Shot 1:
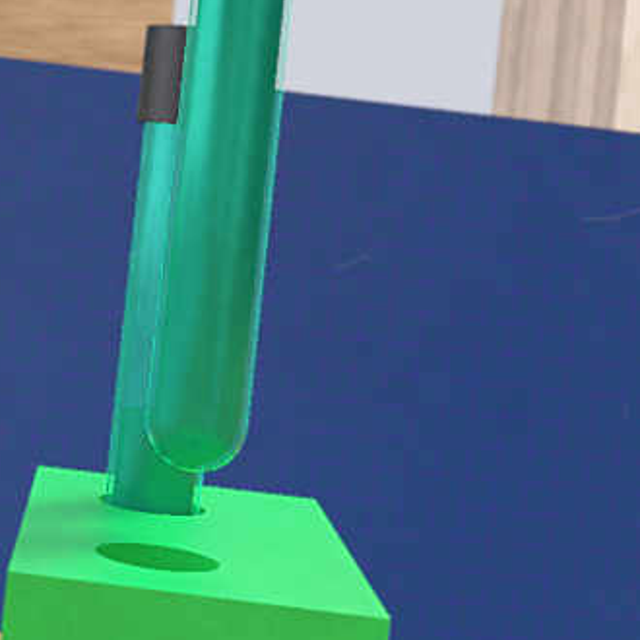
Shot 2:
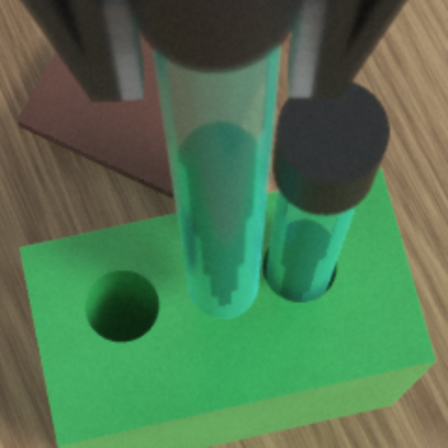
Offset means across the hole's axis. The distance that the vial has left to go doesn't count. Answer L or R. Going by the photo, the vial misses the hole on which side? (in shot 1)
R

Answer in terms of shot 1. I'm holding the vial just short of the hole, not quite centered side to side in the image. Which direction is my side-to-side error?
Rightward.

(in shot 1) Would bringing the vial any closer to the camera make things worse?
No
